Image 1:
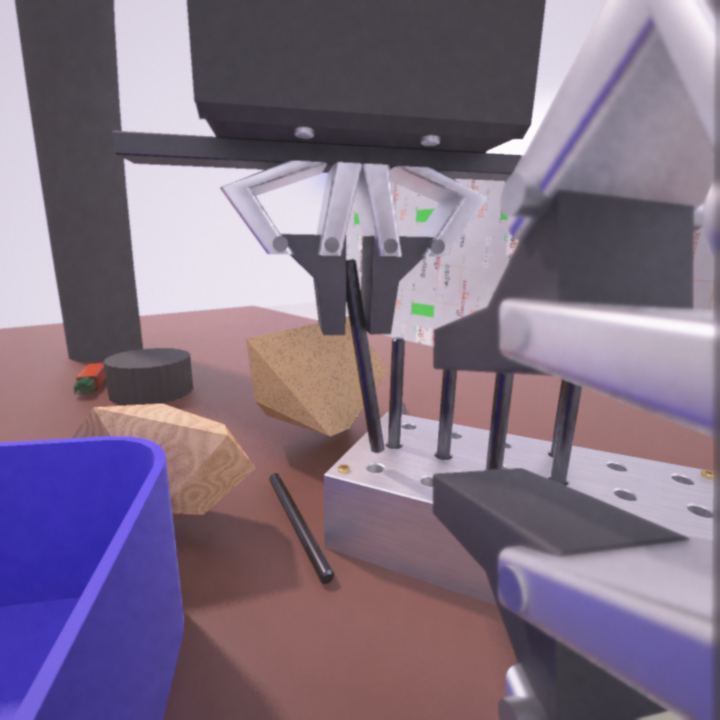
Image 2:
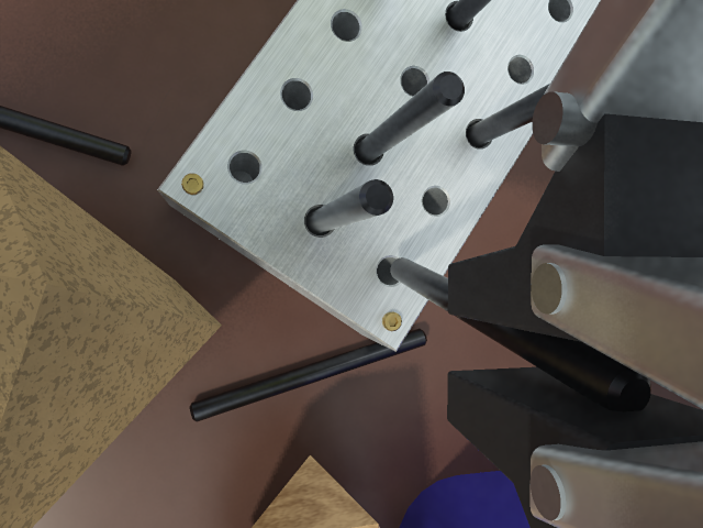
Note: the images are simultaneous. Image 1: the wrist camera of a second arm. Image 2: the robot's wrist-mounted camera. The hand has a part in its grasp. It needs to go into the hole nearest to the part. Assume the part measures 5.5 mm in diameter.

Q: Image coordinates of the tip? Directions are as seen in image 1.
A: (377, 450)
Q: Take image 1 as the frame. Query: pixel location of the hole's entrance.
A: (375, 467)
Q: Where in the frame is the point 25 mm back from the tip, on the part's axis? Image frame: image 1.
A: (368, 390)
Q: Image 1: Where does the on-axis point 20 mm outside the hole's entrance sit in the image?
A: (377, 419)
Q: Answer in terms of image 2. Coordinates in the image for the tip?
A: (400, 268)
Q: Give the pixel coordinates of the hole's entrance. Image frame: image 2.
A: (390, 271)
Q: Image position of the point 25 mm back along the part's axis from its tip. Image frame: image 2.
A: (445, 293)
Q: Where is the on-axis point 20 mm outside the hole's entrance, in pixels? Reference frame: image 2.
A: (421, 272)
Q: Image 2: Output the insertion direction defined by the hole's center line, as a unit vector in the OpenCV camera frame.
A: [-0.24, 0.00, 0.97]
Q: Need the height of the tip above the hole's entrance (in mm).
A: 7.1
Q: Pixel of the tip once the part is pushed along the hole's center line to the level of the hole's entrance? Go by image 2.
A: (390, 268)
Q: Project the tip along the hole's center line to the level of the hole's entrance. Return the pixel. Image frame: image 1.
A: (377, 467)
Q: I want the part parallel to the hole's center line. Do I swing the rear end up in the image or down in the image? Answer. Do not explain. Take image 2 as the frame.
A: Up
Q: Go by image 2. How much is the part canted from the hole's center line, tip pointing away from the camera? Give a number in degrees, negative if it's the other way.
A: -1
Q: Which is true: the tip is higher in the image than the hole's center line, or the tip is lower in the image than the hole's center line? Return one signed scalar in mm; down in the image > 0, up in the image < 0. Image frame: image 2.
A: -0.7
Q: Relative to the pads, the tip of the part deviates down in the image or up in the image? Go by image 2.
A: Up
